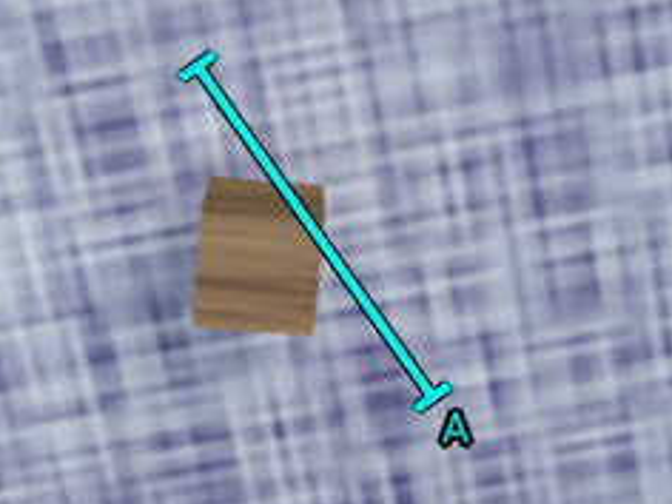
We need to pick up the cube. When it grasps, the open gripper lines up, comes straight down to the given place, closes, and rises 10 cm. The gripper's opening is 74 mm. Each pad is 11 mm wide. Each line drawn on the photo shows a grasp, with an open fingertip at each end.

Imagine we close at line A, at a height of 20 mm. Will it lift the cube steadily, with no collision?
No
